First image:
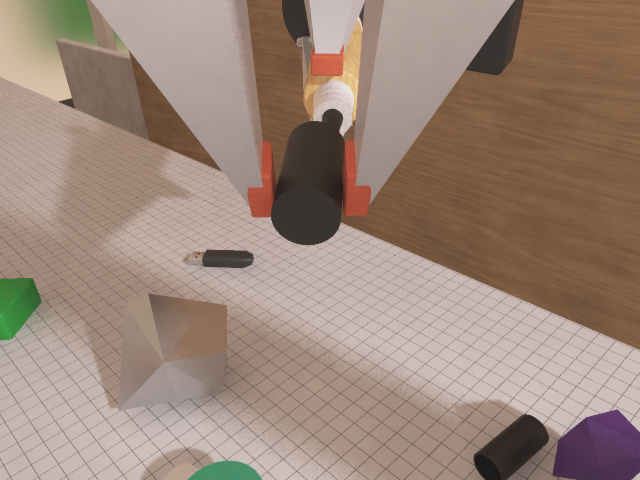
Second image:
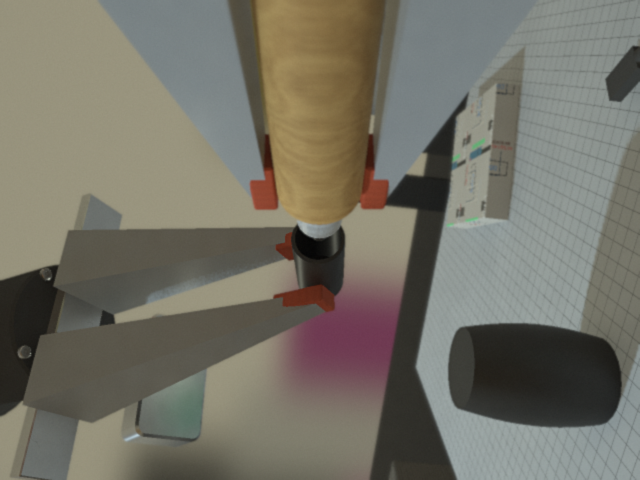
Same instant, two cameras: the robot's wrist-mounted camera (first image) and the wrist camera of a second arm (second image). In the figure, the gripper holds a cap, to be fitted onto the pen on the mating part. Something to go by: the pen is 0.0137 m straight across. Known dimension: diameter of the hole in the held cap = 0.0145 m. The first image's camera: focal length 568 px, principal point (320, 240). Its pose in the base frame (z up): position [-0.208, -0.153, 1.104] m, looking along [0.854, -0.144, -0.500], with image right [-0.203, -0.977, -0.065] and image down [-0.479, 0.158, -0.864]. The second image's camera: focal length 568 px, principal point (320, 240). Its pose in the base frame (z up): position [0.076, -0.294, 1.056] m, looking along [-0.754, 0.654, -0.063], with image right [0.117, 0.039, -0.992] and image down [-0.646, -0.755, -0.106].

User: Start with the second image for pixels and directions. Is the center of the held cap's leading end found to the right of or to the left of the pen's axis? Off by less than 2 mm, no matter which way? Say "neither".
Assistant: neither
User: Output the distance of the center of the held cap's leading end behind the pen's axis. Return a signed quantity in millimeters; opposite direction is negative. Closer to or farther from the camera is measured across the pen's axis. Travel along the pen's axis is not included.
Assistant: 4
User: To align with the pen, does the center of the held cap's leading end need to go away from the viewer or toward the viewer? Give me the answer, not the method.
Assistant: toward
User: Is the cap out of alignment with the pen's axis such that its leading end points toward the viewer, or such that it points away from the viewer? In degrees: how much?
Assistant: 1° toward
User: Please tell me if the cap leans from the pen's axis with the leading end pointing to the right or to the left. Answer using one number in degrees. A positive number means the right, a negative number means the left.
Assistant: -1
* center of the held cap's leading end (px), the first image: (316, 147)
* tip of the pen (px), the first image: (331, 132)
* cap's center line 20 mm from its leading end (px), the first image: (310, 184)
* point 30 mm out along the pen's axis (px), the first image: (327, 183)
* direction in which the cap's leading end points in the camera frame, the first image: [0.07, -0.61, 0.79]
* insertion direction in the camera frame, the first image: [0.05, -0.59, 0.81]
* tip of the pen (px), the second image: (319, 234)
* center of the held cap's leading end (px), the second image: (318, 238)
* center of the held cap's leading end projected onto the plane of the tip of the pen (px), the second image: (318, 222)
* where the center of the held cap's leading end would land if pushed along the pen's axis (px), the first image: (318, 131)
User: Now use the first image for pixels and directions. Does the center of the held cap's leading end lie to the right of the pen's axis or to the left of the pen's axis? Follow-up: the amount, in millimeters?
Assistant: 4 mm left
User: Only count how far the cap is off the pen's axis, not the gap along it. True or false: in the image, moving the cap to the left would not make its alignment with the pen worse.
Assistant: False
